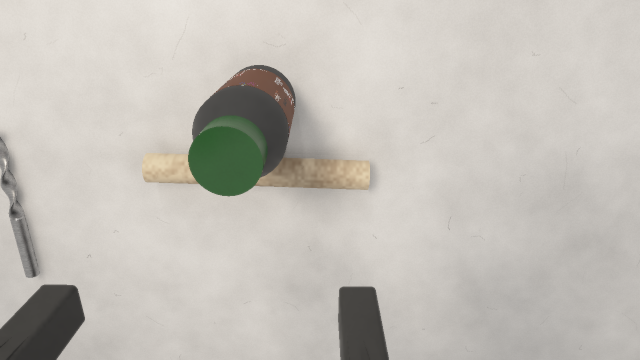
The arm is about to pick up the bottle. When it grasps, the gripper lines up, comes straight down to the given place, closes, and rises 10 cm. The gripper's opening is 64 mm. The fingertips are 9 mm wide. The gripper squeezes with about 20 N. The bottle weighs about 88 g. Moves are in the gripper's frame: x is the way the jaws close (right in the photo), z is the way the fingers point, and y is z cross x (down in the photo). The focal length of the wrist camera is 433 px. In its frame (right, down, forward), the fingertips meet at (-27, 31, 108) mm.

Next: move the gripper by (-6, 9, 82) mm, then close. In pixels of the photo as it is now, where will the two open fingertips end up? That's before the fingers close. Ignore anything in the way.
(167, 197) and (315, 198)

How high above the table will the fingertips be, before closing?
88 mm

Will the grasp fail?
Yes

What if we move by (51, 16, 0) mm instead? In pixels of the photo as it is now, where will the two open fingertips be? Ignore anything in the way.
(286, 353) and (527, 354)

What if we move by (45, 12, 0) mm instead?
(264, 340) and (509, 341)

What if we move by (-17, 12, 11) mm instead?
(49, 311) and (276, 312)

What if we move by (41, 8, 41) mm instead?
(266, 244) and (451, 245)
